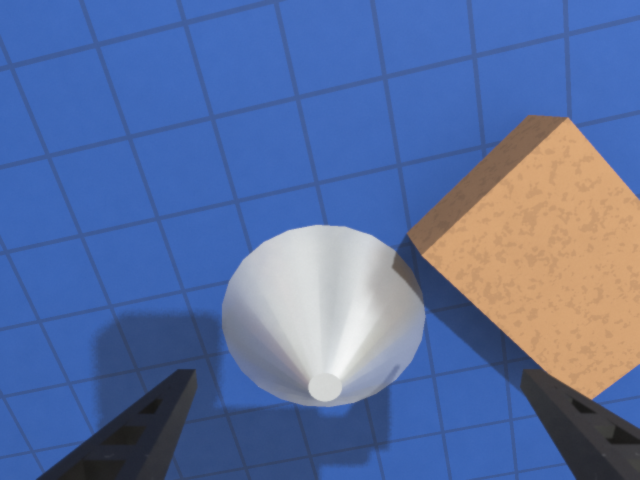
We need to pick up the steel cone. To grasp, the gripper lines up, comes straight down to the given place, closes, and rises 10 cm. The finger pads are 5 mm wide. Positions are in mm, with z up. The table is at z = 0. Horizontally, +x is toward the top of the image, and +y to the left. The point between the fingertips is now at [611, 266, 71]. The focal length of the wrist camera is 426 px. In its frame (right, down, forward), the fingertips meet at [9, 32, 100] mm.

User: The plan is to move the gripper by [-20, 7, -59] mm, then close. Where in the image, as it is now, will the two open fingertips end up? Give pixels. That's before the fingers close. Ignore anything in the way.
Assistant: [226, 327] and [425, 327]

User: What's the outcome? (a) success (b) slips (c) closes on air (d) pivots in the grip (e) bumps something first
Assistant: b
